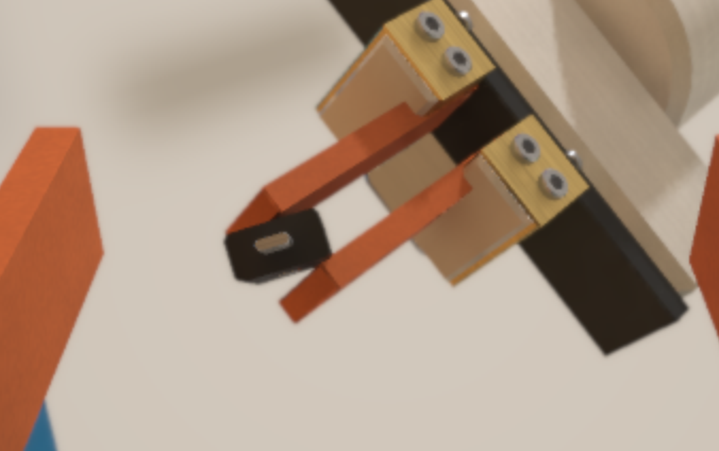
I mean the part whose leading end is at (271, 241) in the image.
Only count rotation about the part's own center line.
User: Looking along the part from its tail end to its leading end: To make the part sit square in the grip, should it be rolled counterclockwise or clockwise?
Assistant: clockwise
